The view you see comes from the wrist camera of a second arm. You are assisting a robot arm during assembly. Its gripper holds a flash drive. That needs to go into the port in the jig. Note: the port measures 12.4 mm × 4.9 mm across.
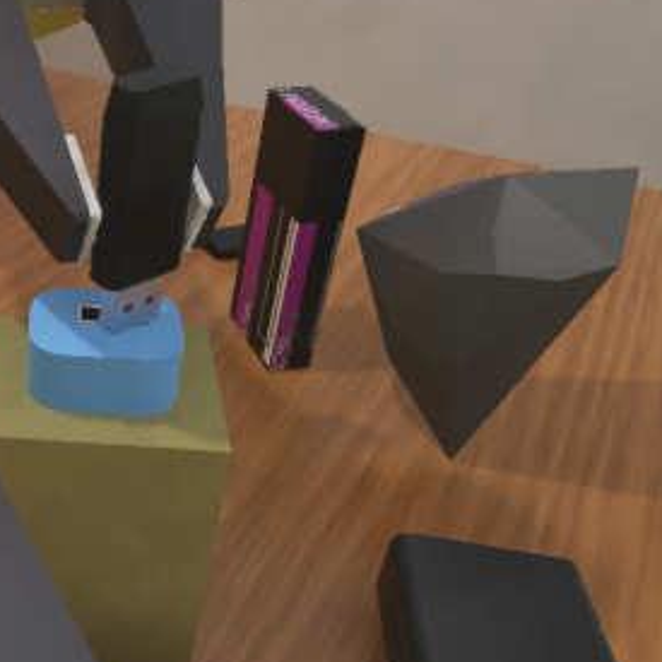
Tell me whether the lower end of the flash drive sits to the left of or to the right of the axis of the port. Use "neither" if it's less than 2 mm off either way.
right
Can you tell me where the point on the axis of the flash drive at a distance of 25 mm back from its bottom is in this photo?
[141, 212]
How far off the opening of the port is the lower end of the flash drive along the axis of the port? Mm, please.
0.3 mm
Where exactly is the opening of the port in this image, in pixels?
[112, 315]
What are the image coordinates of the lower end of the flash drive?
[128, 321]
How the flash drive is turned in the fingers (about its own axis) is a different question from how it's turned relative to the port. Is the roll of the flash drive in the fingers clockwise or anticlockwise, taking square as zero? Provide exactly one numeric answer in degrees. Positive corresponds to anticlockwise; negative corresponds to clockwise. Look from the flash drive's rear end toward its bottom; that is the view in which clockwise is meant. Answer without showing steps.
19.3
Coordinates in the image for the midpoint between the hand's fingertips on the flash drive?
[143, 235]
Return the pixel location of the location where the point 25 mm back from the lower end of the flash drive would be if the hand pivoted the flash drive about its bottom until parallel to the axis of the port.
[139, 209]
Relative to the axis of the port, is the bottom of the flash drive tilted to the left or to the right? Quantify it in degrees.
1.0° left
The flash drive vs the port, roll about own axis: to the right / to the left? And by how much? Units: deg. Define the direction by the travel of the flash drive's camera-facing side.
37.5° right
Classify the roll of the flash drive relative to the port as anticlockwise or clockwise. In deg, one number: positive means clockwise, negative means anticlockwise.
-37.5
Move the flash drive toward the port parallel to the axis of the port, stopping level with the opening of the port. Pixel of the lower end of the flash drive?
[128, 323]
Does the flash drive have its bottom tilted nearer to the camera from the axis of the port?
no
